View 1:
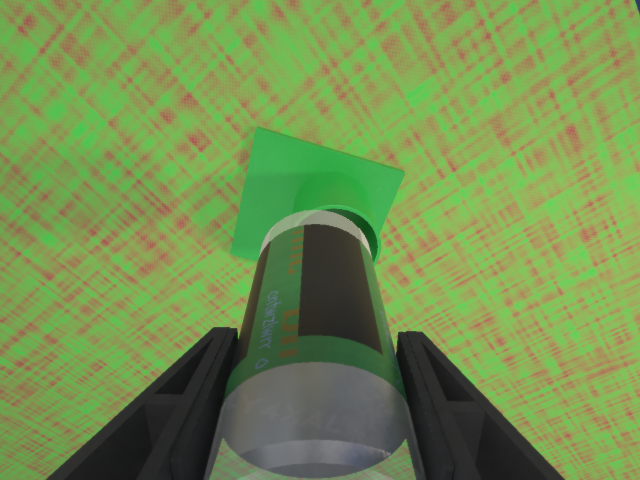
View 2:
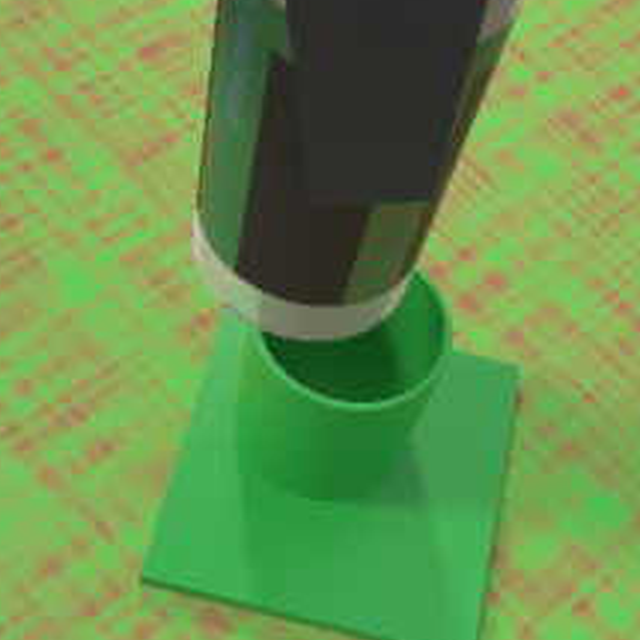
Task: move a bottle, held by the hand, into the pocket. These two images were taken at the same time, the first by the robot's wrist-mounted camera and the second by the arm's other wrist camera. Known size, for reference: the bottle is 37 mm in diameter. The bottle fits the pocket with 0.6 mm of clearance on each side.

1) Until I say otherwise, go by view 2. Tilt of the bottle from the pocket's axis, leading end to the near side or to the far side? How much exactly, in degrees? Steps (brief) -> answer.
If it were straight, the bottle would be seen about 37° from end-on
It's seen about 39° from end-on
Its back end leans 39 - 37 = 2° to the far side, so its leading end points to the near side
Final answer: 2° to the near side

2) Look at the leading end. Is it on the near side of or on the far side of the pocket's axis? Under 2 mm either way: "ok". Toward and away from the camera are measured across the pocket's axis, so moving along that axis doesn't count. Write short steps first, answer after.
View 2: leading end at x=302, y=255, pocket at x=353, y=319
View 1: leading end at x=315, y=256, pocket at x=333, y=248
Let g be the gap along the axis, d the offset away from view 2's camera, and s the offset to the right in view 2
s ≈ -12.0 mm
In view 2 it looks 7.8 mm out along the axis: 0.57 g + 0.82 d + 0.04 s = 7.8
In view 1 it looks -6.4 mm across the axis (right is positive): 0.94 d - 0.33 s = -6.4
Solving: g = 30.4 mm, d = -11.0 mm
Final answer: Near side

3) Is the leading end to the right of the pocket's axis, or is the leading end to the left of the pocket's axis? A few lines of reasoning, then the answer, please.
Leading end at x=302, y=255, pocket at x=353, y=319
Gap along the axis ≈ 30.5 mm
Pushed straight in, it lands at x=282, y=349
Its miss has a component of 60.9 px left
Scale that way ≈ 5.07 px/mm
Offset = 60.9 / 5.07 = 12.0 mm
Final answer: Left

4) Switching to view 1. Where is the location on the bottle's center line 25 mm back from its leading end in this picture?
x=315, y=304

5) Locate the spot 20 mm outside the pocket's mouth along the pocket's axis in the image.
x=334, y=274

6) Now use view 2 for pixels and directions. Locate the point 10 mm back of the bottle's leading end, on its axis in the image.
x=311, y=217

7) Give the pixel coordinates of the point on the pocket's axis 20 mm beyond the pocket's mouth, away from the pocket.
x=371, y=260

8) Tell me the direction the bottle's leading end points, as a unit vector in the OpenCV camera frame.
[-0.22, 0.44, 0.87]

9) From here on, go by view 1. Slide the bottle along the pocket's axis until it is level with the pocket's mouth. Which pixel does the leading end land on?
x=317, y=218
